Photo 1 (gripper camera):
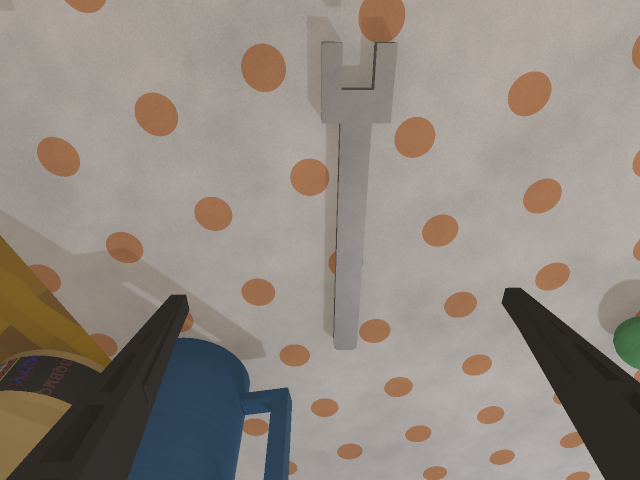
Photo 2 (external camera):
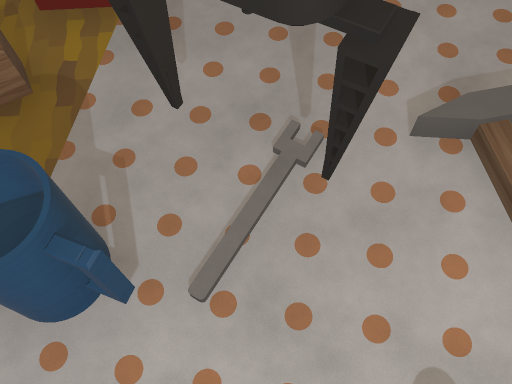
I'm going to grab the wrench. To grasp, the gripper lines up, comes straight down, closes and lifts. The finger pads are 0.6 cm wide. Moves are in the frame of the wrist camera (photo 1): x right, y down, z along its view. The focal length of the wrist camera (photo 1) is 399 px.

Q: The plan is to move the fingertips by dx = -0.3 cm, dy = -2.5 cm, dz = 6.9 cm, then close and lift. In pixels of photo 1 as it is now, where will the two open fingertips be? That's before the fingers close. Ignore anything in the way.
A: (228, 229) and (433, 225)

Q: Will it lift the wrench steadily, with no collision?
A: Yes
